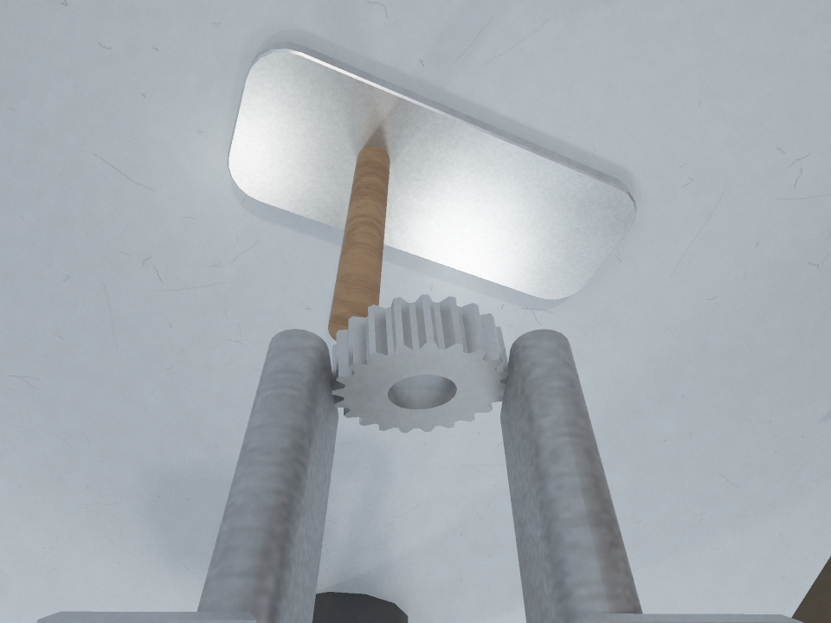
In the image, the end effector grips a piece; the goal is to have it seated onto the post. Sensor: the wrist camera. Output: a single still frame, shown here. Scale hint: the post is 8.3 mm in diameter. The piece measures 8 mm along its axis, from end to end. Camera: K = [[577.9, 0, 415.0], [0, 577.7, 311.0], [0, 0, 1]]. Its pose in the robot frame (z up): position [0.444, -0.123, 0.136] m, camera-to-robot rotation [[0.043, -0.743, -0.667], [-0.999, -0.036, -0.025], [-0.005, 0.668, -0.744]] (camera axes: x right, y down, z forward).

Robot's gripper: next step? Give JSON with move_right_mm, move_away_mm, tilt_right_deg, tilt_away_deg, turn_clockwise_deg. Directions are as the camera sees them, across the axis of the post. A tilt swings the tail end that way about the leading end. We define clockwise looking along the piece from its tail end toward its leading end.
{"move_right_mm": -10.7, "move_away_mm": 5.6, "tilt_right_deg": -6, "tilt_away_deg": -10, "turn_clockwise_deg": 0}

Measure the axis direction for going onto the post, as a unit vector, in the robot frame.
[0.00, 0.00, -1.00]

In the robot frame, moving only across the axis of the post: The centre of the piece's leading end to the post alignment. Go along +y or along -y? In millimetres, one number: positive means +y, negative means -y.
10.9

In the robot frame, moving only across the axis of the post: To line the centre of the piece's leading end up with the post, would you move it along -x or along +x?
-x

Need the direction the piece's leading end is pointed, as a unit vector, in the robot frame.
[0.18, 0.09, -0.98]

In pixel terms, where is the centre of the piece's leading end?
(418, 348)

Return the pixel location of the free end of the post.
(352, 329)

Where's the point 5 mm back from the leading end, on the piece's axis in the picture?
(420, 376)

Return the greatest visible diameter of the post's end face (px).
49 px

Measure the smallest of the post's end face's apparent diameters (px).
35 px

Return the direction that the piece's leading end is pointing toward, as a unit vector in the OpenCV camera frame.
[-0.08, -0.79, 0.61]

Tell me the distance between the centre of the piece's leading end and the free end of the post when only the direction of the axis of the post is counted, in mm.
9.0 mm

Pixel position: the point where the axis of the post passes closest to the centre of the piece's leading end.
(347, 368)

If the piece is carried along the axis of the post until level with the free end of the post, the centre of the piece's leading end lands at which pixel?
(418, 309)
